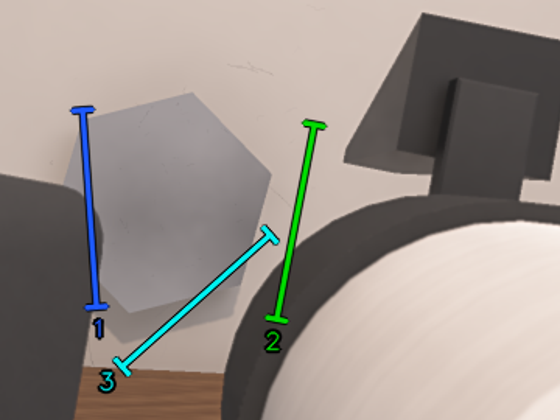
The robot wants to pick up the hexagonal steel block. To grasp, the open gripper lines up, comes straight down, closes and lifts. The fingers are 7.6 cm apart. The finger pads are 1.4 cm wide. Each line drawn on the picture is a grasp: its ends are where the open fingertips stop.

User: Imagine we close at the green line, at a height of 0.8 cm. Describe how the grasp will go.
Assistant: The fingers miss it, and close on air.
